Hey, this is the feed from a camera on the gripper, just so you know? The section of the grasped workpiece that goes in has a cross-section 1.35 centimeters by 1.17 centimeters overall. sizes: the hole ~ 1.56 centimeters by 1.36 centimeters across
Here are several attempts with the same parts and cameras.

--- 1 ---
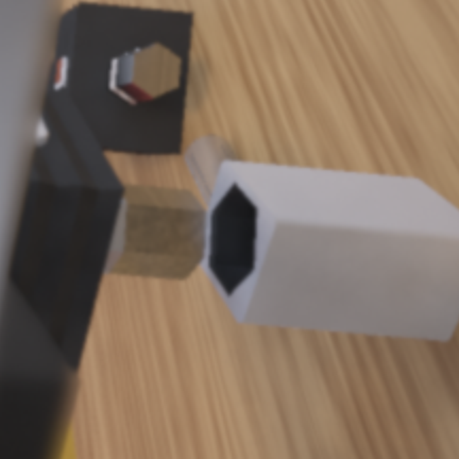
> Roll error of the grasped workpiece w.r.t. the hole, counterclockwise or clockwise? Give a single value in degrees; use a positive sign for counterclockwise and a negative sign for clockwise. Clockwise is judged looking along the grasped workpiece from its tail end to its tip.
0
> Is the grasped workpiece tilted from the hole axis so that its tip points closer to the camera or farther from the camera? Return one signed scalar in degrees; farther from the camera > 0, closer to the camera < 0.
0

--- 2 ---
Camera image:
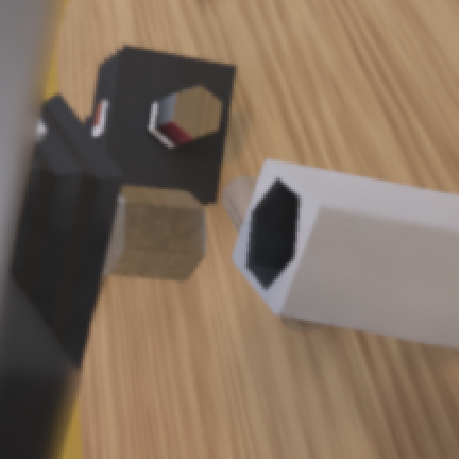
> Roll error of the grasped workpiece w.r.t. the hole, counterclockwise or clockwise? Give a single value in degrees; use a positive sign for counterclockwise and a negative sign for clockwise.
-2
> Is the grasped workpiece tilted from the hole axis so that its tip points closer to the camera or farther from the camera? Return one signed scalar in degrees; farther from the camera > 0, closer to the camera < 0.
2

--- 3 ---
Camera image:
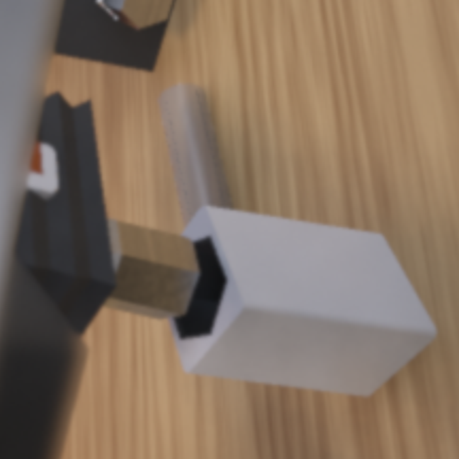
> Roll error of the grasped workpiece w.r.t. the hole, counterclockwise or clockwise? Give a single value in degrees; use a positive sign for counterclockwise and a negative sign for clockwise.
0
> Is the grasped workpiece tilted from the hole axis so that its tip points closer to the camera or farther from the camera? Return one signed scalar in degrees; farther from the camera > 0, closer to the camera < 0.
-4

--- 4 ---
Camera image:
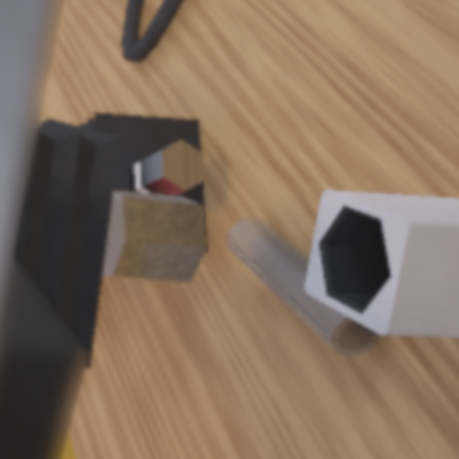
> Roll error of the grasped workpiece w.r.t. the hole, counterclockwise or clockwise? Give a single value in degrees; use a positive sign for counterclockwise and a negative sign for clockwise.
4
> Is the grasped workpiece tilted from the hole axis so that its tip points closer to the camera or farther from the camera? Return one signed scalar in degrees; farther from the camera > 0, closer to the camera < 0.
-5

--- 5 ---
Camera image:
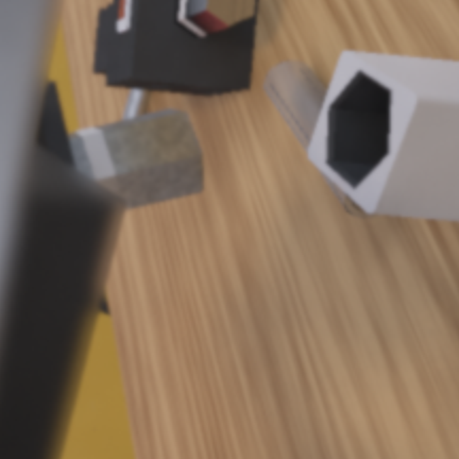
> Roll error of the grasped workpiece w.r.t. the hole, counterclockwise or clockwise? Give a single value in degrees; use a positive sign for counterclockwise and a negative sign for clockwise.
18
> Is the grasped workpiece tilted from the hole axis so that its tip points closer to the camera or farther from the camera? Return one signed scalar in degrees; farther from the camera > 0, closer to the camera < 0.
-7

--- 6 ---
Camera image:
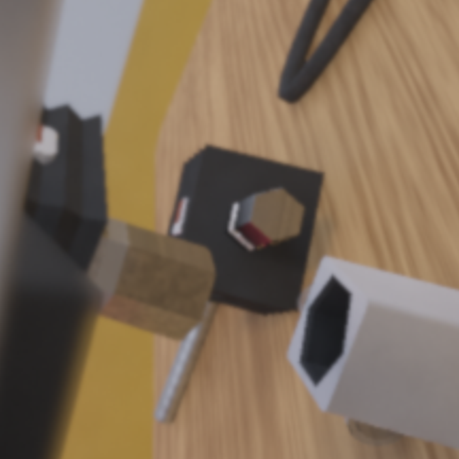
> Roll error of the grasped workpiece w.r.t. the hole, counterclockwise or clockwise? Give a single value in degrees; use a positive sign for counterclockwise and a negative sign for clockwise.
-11
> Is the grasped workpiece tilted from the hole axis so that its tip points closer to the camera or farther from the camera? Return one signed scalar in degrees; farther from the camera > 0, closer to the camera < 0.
2

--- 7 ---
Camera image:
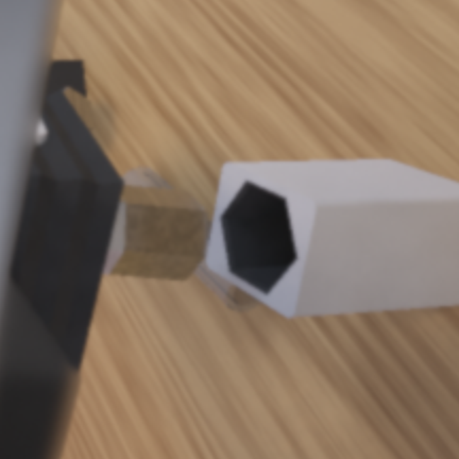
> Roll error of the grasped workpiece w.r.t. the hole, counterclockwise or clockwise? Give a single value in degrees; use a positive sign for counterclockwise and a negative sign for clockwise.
-7
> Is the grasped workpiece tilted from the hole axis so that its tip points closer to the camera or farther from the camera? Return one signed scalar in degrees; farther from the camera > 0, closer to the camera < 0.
-12
